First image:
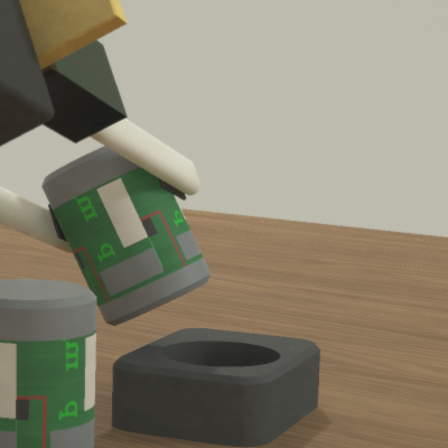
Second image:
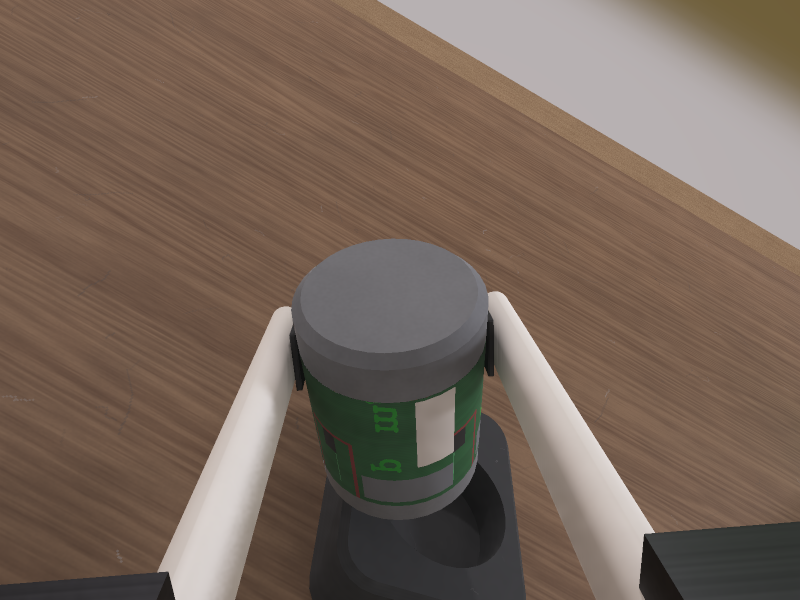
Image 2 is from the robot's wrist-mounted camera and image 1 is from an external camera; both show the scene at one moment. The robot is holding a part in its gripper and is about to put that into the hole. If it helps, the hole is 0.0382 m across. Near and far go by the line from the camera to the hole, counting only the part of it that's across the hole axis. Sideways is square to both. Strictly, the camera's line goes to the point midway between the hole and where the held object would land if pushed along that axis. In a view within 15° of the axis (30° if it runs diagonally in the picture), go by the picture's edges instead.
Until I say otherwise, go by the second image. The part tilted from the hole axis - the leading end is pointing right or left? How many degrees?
22 degrees right

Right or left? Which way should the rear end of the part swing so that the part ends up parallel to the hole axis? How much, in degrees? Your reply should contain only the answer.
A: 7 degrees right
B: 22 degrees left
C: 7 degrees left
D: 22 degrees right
D

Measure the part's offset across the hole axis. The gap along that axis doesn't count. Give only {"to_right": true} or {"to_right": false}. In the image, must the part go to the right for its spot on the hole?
{"to_right": true}

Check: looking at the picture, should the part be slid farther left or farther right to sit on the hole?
Farther right

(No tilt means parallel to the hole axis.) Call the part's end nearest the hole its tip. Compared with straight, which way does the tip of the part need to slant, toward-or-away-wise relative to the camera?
Toward the camera

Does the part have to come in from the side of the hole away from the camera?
No

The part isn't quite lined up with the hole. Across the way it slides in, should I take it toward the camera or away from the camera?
away

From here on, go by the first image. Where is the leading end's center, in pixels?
(160, 303)

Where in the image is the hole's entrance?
(219, 353)

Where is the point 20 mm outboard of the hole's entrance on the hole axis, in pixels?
(222, 290)

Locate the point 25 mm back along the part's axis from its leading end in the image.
(127, 232)

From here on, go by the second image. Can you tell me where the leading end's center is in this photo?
(400, 453)

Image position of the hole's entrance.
(443, 496)

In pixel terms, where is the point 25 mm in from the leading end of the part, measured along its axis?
(395, 384)

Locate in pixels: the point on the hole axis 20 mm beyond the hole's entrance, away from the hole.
(481, 455)

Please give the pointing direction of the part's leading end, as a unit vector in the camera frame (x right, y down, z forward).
[0.04, 0.76, 0.65]

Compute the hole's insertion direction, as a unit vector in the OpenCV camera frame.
[-0.43, 0.70, 0.57]

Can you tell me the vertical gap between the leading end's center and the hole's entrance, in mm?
14.5

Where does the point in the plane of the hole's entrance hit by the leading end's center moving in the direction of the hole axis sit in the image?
(376, 484)

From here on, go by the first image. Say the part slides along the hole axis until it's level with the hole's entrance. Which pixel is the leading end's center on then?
(159, 348)
